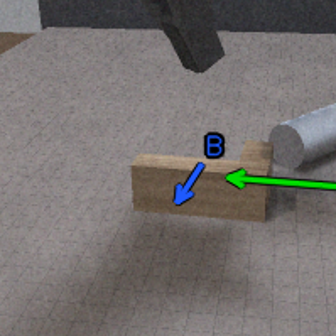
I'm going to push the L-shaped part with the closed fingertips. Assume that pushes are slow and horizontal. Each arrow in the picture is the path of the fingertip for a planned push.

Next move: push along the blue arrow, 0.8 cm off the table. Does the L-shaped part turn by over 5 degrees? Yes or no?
Yes

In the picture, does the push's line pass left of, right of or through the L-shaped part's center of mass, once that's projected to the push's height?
Left of it

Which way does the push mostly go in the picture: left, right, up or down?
down

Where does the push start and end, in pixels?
From [201, 165] to [177, 201]
